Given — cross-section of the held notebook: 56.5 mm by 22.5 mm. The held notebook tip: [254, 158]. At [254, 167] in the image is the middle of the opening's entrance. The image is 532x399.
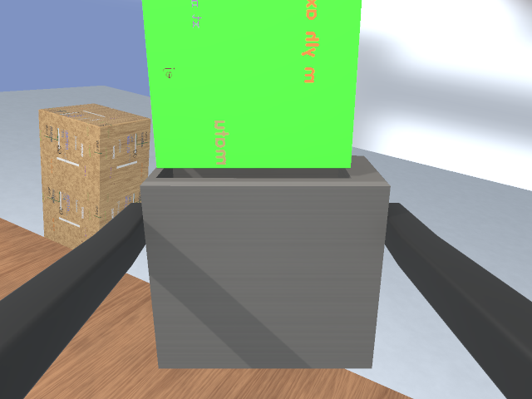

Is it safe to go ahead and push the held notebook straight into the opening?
Yes. It's lined up and straight, so guide it straight in.
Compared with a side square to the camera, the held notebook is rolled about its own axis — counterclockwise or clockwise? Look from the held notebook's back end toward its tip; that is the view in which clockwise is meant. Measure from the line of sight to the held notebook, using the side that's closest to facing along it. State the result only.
clockwise
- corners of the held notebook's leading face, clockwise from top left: [172, 150], [338, 150], [350, 168], [156, 168]
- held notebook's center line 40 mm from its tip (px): [253, 22]
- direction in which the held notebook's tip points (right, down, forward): [0.00, 0.94, 0.34]
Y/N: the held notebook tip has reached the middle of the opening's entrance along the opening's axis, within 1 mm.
no
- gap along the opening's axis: 2.8 mm
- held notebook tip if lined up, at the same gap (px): [254, 158]
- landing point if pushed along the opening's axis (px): [254, 167]
